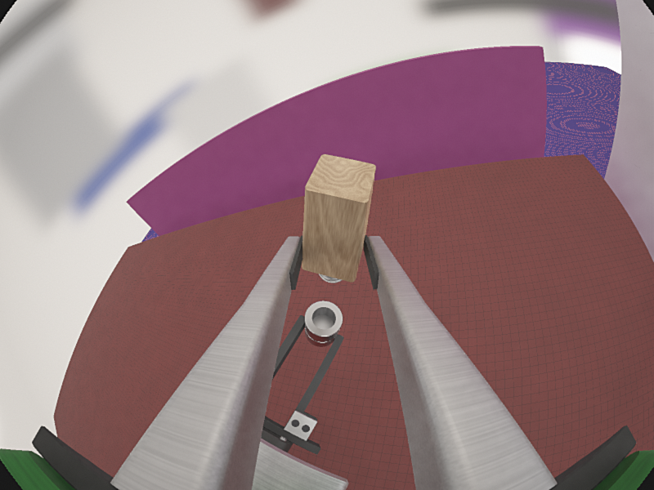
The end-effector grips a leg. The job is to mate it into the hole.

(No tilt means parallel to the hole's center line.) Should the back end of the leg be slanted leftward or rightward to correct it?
It should be slanted rightward.
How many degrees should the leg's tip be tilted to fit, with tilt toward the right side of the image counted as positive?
-2°
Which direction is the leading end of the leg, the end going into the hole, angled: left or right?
right
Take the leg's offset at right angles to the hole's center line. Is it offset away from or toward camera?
Away
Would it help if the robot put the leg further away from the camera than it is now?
No
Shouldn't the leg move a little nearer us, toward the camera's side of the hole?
Yes
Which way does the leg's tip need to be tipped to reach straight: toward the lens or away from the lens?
Toward the lens, by 3°.
